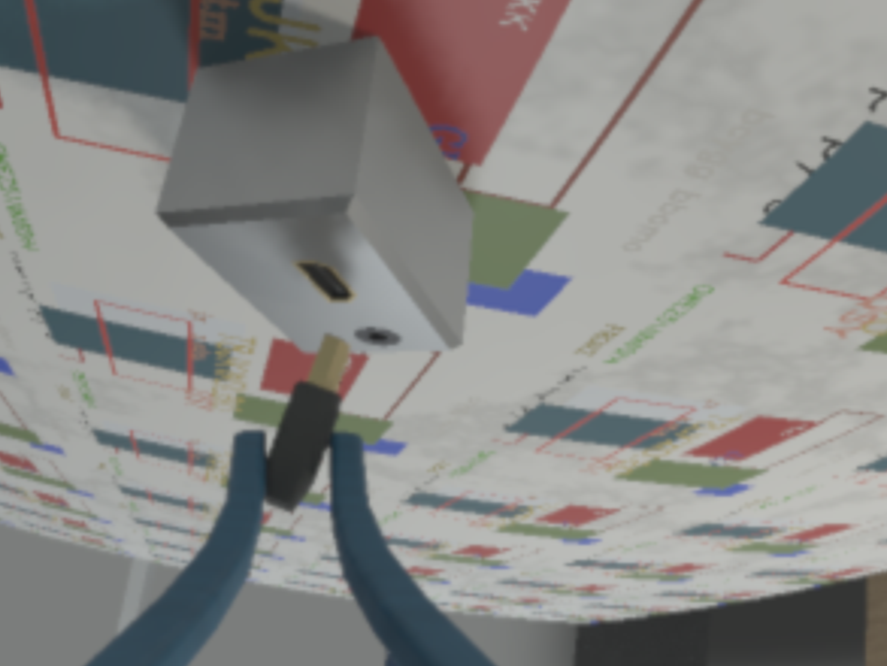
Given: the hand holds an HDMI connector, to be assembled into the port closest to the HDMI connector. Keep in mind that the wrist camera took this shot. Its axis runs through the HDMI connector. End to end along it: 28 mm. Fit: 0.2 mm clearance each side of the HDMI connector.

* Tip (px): [336, 349]
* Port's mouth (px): [328, 282]
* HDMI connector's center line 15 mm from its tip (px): [306, 431]
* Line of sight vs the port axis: 65 degrees
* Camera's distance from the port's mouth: 14.4 cm
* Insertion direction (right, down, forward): [0.16, -0.83, 0.53]
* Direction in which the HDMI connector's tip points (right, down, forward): [0.34, -0.81, 0.47]
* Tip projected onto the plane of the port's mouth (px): [344, 300]
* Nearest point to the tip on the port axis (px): [319, 333]
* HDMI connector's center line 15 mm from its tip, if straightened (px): [322, 434]
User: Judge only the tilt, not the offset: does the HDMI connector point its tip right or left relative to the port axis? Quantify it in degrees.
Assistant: 11 degrees right
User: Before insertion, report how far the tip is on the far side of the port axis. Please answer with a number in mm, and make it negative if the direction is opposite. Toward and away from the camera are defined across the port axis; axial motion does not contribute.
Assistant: 6
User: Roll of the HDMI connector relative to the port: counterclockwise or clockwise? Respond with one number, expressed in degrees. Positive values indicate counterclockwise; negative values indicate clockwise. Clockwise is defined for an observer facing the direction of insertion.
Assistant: -26
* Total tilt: 11 degrees
